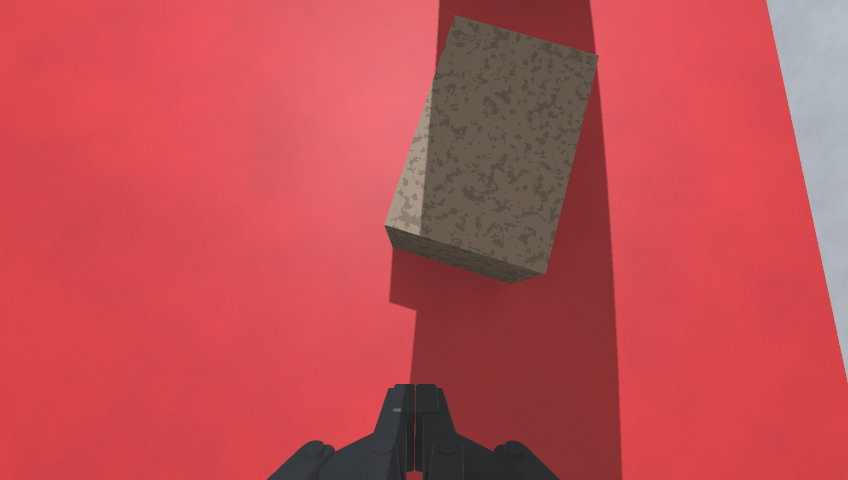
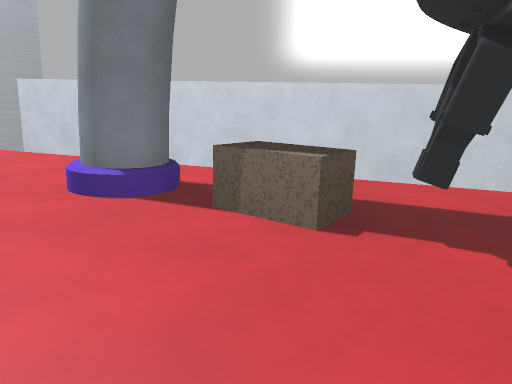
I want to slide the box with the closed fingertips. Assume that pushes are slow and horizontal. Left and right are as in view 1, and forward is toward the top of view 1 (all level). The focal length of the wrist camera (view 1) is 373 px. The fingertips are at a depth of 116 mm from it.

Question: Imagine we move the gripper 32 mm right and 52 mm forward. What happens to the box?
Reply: It slides, and turns counterclockwise by about 10° (seen from above).
